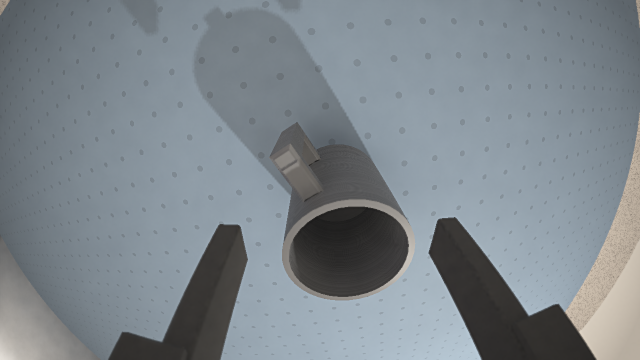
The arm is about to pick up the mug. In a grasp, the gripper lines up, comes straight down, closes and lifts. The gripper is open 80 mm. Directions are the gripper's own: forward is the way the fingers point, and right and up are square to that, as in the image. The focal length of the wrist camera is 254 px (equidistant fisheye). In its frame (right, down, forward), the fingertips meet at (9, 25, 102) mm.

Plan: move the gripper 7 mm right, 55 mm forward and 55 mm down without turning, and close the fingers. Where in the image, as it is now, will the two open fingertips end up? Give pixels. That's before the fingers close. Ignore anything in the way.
(285, 254) and (395, 250)

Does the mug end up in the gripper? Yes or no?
No

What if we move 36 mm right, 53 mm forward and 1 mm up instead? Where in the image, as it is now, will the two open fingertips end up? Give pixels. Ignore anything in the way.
(326, 183) and (448, 180)

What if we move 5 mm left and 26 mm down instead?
(245, 282) and (410, 276)

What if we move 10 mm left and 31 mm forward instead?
(240, 205) and (391, 202)
